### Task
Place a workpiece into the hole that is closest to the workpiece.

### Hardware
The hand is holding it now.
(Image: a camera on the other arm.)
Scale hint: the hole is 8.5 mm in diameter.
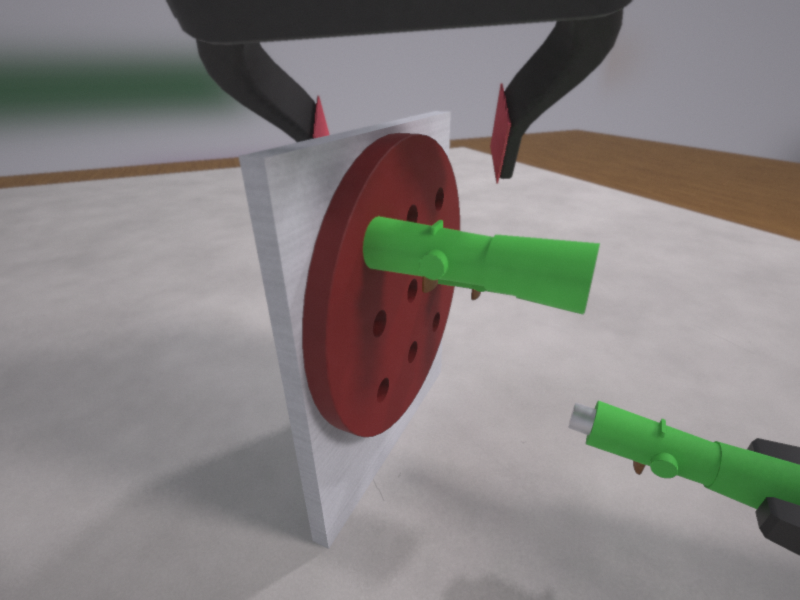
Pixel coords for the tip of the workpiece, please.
(571, 415)

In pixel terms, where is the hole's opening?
(412, 352)

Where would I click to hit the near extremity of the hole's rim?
(409, 350)

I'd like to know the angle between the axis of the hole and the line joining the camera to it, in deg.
70°

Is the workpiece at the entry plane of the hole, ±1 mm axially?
no

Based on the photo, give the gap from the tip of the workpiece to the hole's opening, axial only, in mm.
57 mm

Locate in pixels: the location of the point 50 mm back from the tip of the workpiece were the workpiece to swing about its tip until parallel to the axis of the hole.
(770, 471)

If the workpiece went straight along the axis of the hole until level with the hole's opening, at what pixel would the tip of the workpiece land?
(406, 367)

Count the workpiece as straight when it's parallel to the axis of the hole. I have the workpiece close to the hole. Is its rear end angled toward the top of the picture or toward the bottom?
Bottom

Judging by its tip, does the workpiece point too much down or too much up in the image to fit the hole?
up

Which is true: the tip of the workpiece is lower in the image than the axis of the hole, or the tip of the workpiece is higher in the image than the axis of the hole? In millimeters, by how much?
lower, 6 mm

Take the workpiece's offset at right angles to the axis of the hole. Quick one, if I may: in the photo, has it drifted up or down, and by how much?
Down, 6 mm
